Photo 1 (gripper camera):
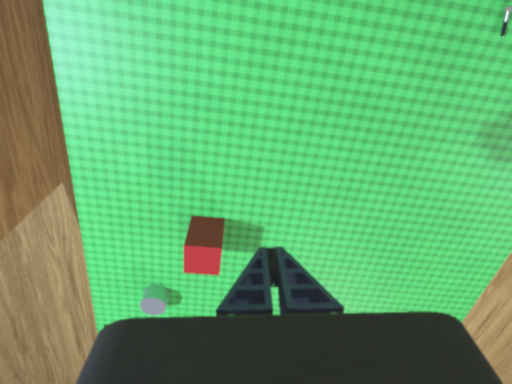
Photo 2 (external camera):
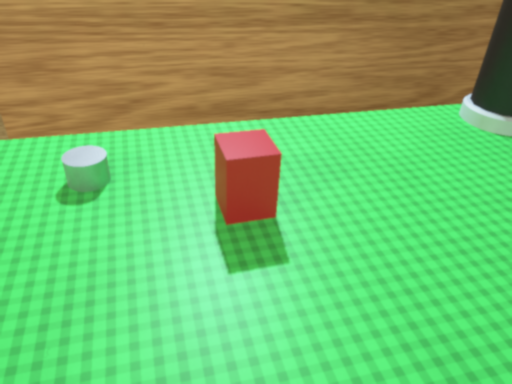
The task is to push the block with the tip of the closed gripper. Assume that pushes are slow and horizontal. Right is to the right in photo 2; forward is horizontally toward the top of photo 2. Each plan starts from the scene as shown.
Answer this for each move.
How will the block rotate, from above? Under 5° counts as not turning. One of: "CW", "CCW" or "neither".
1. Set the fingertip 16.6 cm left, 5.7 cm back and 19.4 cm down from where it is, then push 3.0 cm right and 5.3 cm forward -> CCW
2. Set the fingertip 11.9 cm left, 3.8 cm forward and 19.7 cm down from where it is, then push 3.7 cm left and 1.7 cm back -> CCW
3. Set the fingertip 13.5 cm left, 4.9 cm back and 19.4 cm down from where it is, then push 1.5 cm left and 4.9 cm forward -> CCW
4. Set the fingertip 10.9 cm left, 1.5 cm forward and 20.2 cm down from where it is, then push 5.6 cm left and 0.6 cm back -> CCW
